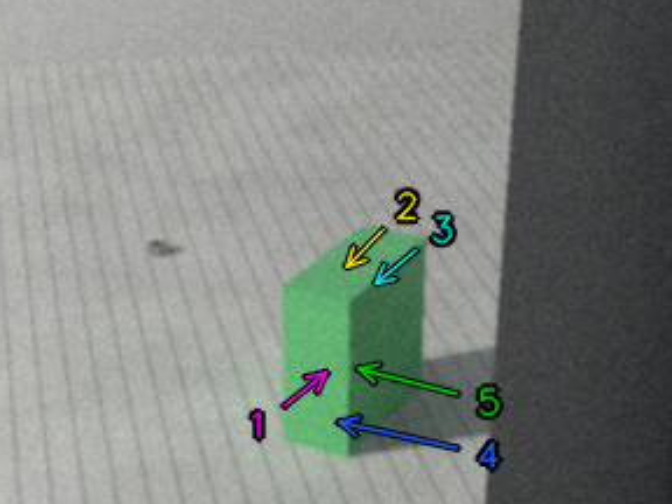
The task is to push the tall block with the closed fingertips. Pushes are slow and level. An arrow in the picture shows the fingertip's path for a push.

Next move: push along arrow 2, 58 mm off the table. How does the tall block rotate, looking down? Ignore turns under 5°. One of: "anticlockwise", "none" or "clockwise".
anticlockwise
